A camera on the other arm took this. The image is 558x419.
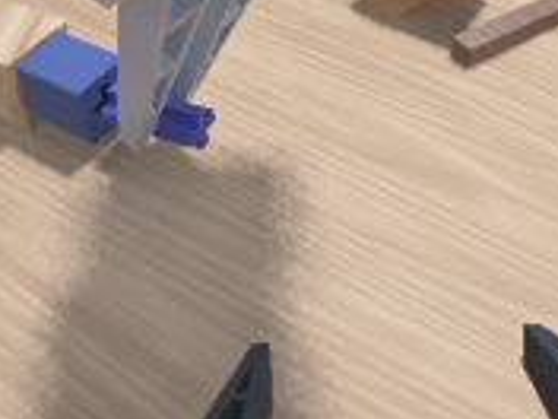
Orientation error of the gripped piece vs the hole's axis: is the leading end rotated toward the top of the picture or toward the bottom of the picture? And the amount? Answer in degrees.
7° down

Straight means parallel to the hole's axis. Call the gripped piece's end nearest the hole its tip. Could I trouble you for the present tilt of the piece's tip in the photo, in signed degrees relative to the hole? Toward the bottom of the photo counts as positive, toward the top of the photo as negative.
+7°

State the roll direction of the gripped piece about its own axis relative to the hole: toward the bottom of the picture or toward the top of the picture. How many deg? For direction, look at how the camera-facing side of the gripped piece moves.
Can't tell exactly from this view: probably between 24° up and 5° down. I'd look again from closer, or from another side.
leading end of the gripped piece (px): [115, 103]
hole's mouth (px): [109, 101]
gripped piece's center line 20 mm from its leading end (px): [164, 117]
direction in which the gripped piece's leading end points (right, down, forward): [-0.89, -0.32, 0.31]
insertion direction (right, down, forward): [-0.85, -0.43, 0.30]
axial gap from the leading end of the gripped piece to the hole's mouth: 2.8 mm
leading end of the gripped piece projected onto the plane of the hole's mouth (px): [109, 100]
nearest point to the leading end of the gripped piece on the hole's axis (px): [115, 103]
